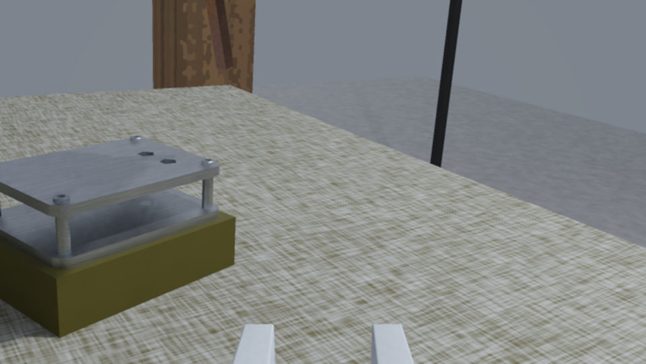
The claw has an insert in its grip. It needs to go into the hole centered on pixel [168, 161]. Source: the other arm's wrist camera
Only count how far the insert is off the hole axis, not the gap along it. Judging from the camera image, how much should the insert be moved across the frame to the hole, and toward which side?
24.2 mm toward the left
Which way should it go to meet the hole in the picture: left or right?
Left
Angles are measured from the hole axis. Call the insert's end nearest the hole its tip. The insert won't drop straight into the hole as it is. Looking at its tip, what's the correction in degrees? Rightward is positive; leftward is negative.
-10°
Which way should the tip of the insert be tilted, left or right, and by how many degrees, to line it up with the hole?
Left, 10 degrees
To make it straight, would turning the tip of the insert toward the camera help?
Yes
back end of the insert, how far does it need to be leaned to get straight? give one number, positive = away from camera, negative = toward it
+17°
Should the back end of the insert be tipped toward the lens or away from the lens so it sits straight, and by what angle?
Away from the lens, 17°
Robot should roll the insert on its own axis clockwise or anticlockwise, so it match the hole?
clockwise
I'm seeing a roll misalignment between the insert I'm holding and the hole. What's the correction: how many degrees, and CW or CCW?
16° CW
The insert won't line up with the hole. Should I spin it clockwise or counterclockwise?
Spin it 16° clockwise.
